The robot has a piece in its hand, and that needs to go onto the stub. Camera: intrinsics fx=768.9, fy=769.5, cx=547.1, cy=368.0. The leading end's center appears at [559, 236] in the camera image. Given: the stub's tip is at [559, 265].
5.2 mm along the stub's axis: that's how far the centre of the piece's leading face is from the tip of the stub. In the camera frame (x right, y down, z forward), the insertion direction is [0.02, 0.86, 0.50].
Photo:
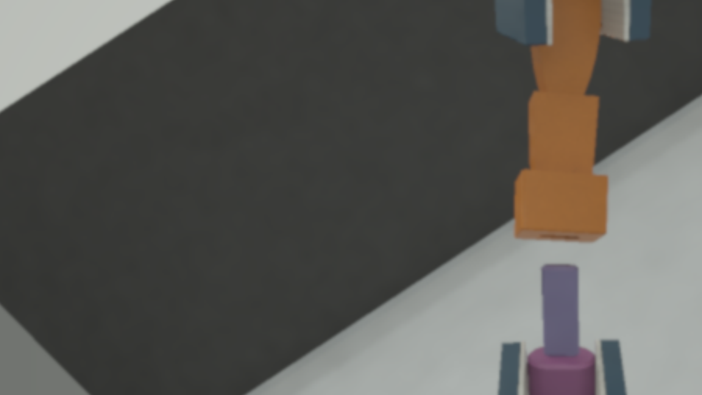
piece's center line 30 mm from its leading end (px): [564, 61]
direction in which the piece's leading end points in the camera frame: [-0.03, 1.00, 0.01]
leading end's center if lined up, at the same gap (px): [559, 237]
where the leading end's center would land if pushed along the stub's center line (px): [559, 265]

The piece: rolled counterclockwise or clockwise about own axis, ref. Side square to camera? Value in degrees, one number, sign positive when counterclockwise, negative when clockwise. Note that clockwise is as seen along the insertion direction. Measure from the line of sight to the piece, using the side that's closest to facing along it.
10

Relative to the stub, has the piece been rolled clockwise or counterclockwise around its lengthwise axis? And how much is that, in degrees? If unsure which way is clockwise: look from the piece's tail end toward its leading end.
counterclockwise, 14°

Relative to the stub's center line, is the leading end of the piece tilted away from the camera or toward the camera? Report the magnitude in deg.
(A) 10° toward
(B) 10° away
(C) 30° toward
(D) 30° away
C

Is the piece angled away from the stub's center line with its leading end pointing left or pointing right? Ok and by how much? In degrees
left, 3°

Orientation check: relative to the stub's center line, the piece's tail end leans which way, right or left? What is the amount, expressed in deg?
right, 3°
